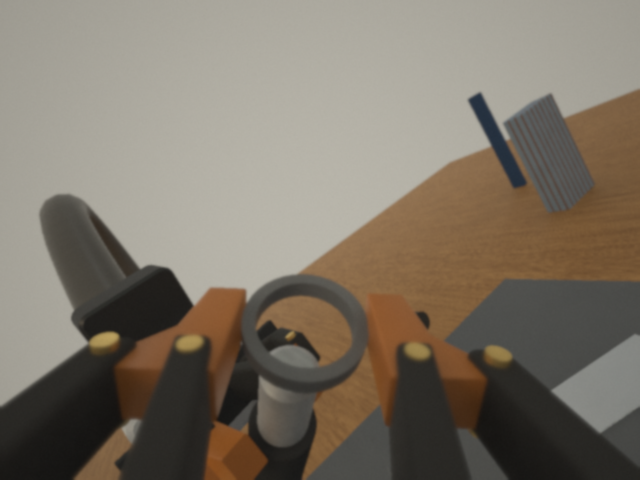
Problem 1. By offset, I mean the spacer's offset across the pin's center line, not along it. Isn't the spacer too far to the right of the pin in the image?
Yes

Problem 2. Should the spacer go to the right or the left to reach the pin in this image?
The left

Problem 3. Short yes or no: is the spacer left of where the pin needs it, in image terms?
No

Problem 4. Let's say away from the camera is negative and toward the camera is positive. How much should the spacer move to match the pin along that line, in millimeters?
+3 mm

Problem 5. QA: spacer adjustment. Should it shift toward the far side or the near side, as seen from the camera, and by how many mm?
Near side, 3 mm
